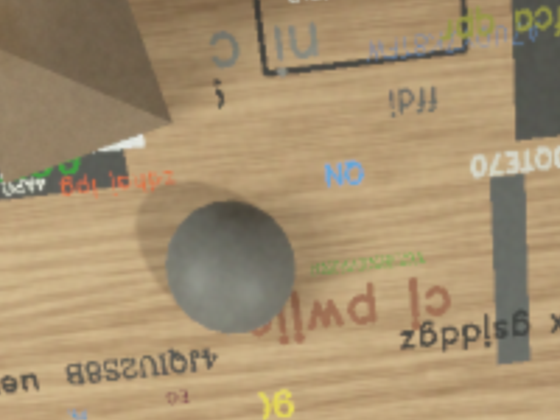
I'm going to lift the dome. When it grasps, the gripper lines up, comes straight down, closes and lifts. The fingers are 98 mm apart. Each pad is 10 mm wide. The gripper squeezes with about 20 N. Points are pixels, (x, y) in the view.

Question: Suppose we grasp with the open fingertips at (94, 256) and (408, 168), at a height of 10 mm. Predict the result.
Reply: It slips out as the fingers close.
